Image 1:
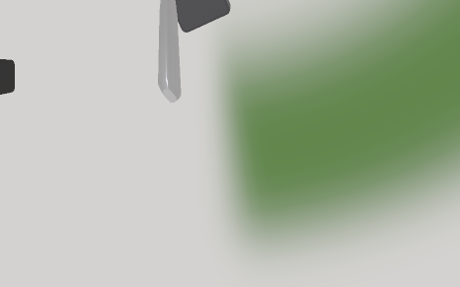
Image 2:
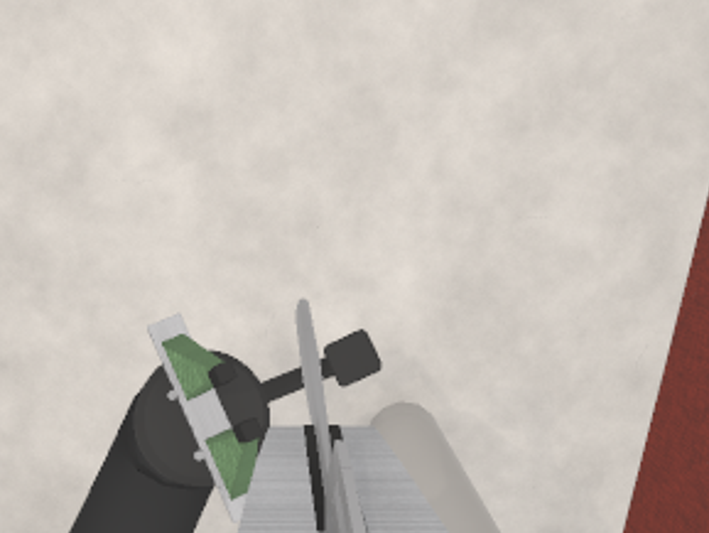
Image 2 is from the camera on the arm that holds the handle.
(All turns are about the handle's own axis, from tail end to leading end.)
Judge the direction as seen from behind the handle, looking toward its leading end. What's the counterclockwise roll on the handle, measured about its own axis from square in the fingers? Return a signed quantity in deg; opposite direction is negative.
-12
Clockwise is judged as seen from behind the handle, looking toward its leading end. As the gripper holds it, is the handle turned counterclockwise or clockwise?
clockwise
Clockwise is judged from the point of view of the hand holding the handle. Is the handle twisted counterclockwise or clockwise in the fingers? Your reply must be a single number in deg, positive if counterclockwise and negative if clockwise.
-12
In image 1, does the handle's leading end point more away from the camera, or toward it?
toward
